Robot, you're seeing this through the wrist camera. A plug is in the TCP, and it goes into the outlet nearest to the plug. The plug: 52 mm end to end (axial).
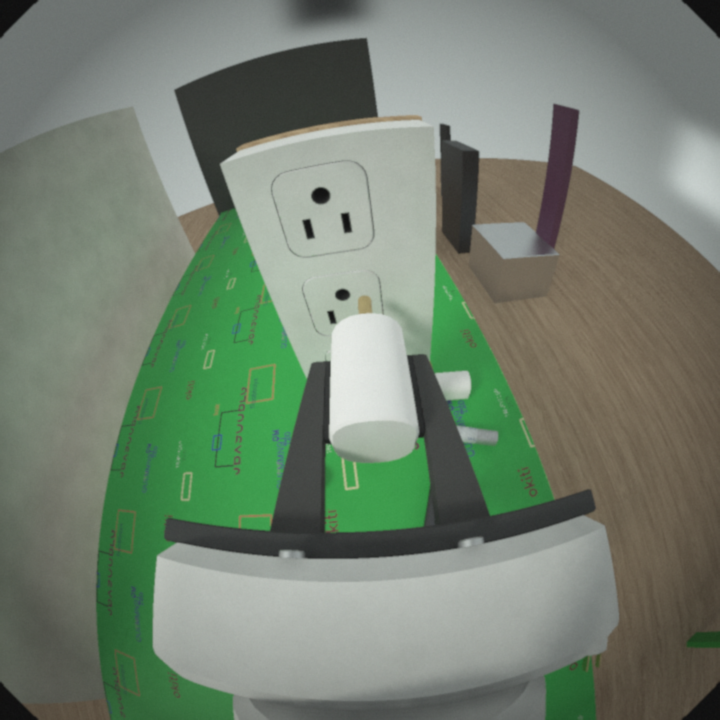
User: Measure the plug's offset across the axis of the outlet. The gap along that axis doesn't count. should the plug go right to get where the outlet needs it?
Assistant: no
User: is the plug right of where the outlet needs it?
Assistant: yes
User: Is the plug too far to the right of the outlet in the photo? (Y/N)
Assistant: Y
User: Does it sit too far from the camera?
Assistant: No.
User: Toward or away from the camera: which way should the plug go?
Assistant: Away from the camera
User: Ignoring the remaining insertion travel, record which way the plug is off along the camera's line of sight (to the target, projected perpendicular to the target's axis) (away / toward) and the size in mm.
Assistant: Toward, 4.0 mm
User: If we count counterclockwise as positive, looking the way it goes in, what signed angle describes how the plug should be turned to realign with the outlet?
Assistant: 4°
